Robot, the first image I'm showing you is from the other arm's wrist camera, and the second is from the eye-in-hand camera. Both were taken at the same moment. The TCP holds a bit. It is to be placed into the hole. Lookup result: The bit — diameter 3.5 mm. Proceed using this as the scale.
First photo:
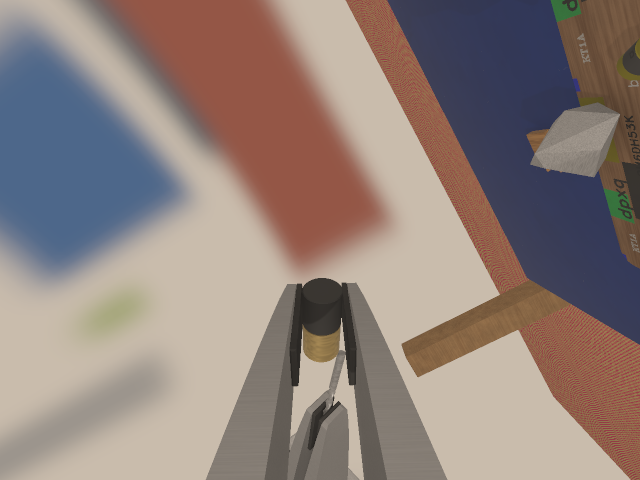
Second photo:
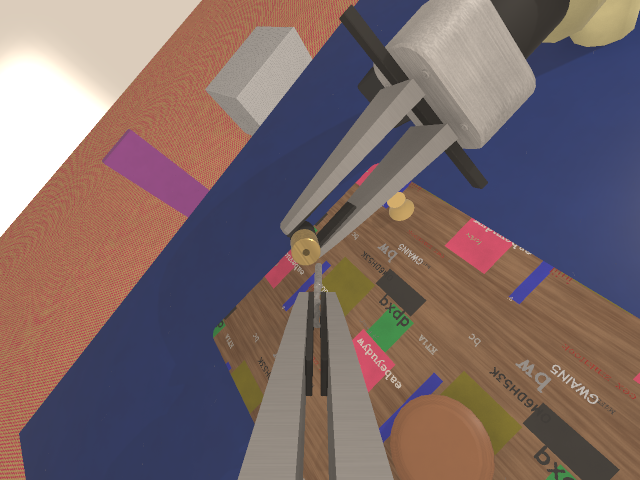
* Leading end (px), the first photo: (341, 352)
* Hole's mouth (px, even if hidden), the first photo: (321, 348)
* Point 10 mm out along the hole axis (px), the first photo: (320, 364)
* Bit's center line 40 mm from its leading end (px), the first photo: (327, 405)
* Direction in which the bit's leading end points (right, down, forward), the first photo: [0.13, -0.82, -0.55]
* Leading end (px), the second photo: (318, 265)
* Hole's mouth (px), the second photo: (306, 252)
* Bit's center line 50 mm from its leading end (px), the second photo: (316, 318)
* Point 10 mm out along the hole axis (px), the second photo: (307, 260)
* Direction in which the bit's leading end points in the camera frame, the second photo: [0.01, -0.31, 0.95]
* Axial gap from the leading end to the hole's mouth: 3 mm
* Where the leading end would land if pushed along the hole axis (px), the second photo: (318, 263)
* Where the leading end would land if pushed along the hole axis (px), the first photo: (342, 347)
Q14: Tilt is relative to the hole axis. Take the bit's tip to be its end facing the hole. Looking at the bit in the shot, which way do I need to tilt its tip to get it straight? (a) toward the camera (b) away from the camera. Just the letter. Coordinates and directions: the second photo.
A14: a
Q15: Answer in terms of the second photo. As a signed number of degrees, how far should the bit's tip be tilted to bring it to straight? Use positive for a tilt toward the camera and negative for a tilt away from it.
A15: +4°
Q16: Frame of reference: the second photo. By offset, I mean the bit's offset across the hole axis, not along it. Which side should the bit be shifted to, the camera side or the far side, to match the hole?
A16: The camera side, 7 mm.
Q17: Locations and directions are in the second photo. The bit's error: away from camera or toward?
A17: Away from the camera.
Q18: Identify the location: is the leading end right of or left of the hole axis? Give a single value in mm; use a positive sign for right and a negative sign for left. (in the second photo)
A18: 5
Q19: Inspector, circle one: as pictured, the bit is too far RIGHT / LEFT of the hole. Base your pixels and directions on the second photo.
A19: Right
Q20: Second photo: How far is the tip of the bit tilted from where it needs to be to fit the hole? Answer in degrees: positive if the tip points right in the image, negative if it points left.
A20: +6°
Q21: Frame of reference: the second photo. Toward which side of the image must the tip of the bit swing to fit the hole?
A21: Left
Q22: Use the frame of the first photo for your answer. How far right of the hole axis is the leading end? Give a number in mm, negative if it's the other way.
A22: 9
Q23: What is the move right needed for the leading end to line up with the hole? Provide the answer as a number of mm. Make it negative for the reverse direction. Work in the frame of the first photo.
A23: -9
